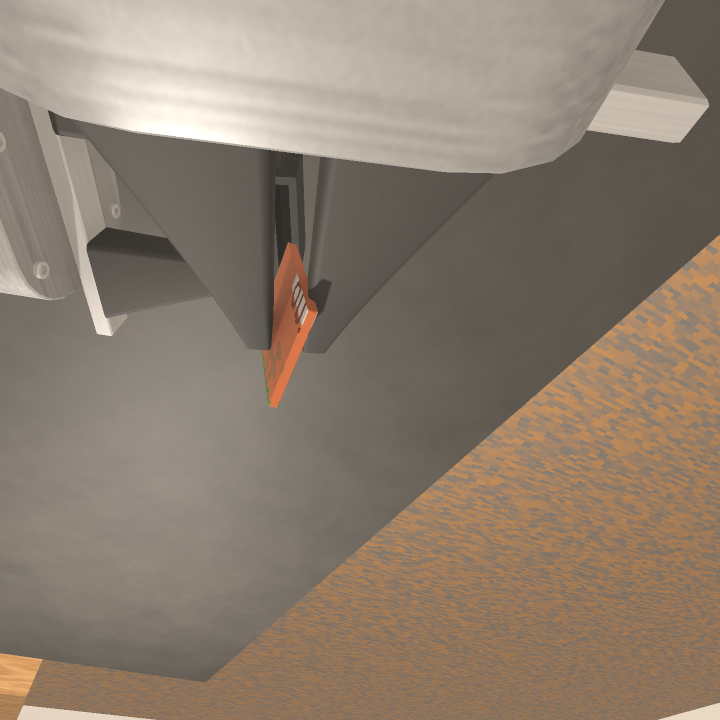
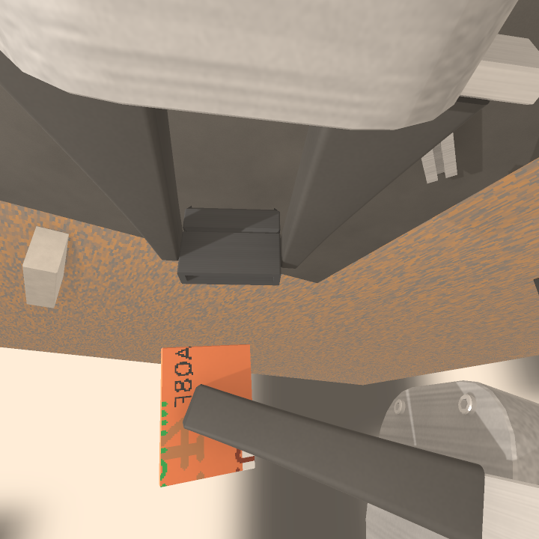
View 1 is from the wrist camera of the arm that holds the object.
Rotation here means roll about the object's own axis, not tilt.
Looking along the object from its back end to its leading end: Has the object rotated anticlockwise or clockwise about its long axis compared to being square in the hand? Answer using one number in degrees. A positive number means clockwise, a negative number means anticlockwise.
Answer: 16
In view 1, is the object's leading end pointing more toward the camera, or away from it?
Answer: Away
